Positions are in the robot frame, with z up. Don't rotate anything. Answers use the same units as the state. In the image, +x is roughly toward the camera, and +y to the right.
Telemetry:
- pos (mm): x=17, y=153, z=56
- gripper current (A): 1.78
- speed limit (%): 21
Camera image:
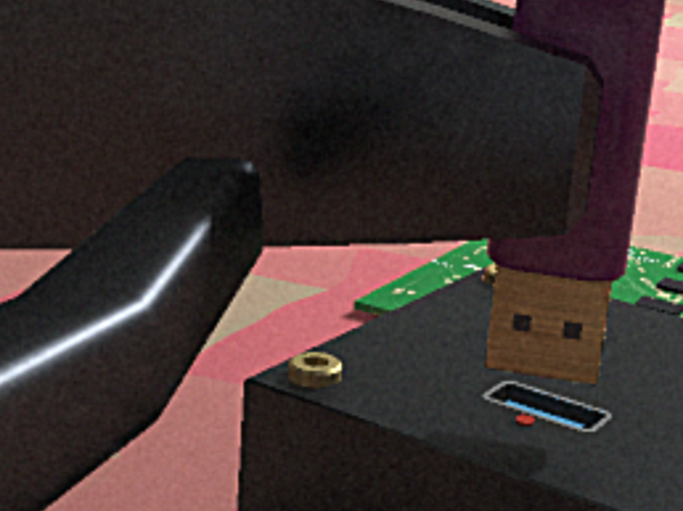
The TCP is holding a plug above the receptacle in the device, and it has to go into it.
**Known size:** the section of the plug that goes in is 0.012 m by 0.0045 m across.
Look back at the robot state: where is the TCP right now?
x=17, y=153, z=56
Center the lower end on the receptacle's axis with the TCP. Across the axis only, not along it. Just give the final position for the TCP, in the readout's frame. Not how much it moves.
x=12, y=154, z=56
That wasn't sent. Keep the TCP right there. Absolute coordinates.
x=17, y=153, z=56
